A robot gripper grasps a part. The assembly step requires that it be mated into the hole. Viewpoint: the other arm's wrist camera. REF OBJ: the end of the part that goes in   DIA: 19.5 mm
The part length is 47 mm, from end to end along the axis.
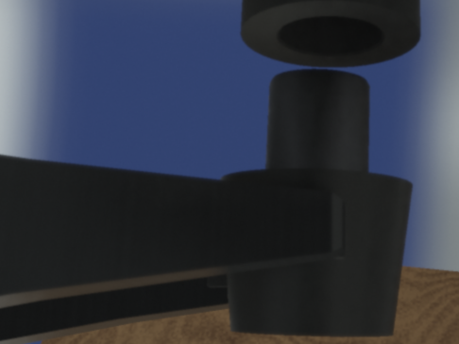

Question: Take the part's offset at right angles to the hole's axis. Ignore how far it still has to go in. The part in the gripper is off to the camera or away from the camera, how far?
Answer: Away from the camera, 3.8 mm.
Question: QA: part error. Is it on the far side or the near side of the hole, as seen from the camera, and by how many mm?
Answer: Far side, 3.8 mm
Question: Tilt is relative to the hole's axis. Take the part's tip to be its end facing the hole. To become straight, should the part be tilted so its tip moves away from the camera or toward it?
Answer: It should be tilted so its tip moves away from the camera.
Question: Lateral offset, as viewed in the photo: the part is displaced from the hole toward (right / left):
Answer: Left
